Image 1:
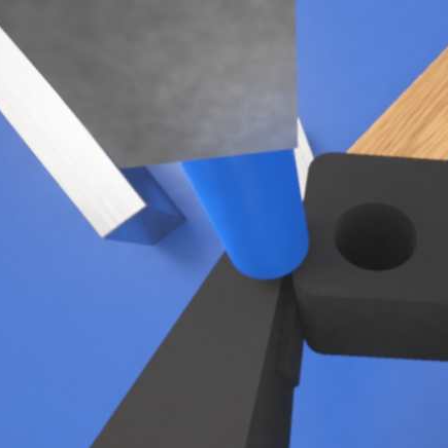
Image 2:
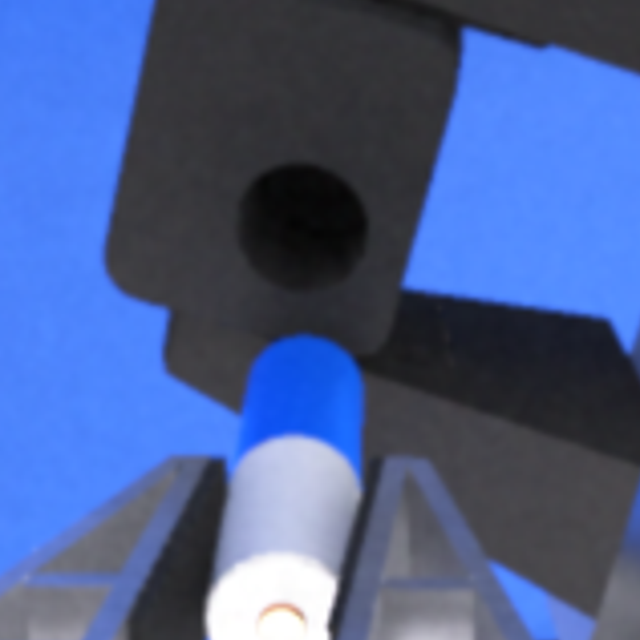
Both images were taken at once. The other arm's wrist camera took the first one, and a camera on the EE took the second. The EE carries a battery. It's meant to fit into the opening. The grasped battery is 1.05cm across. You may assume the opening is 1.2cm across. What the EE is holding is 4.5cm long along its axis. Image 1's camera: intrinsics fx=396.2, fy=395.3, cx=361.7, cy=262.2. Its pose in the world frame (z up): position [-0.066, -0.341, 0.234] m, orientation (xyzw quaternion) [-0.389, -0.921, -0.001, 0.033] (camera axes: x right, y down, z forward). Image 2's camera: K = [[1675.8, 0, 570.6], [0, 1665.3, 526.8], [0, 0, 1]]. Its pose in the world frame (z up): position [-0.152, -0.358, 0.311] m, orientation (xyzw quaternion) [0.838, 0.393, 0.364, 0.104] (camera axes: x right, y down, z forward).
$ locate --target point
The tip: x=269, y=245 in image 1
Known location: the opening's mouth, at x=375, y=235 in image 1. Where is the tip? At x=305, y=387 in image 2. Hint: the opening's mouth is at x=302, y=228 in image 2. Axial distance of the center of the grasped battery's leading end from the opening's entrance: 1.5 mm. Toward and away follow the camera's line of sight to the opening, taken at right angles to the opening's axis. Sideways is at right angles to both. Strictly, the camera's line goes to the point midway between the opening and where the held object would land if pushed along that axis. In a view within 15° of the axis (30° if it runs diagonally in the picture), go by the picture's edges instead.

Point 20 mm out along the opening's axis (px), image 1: x=392, y=117
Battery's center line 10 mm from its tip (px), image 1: x=254, y=199
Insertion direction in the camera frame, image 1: [-0.06, 0.53, 0.84]
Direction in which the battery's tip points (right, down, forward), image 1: [-0.04, 0.47, 0.88]
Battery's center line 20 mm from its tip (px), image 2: x=296, y=477
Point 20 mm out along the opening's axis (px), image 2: x=275, y=292
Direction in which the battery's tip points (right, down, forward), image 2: [-0.10, -0.45, 0.89]
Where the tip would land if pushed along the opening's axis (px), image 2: x=307, y=382
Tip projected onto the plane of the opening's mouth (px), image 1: x=271, y=251
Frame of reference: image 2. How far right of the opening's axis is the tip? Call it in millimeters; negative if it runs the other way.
5.2
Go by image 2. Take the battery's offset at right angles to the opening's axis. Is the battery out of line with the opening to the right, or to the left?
right
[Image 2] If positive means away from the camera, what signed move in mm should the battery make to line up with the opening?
-13.9 mm
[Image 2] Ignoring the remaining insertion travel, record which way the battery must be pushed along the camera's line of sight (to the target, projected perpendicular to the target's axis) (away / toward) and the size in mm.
Toward, 13.9 mm
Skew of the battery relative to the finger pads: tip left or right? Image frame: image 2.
Left
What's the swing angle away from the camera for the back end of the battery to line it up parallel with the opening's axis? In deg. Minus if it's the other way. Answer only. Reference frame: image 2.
-0.5
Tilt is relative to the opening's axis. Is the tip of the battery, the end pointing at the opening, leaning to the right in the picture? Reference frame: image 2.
No
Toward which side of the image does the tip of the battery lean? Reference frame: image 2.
Left
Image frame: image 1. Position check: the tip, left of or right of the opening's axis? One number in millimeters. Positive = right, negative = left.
-14.6
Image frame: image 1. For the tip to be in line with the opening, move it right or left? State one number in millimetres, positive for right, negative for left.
14.6
